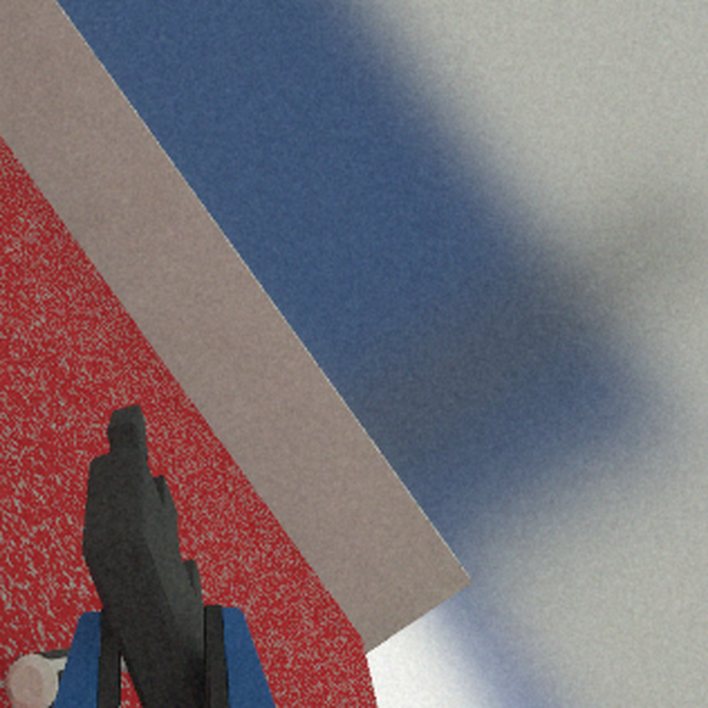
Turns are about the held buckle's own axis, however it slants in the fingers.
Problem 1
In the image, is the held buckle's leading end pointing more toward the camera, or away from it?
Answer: away
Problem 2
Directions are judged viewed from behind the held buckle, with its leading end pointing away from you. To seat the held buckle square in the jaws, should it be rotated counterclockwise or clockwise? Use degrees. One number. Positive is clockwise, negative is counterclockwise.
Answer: 17
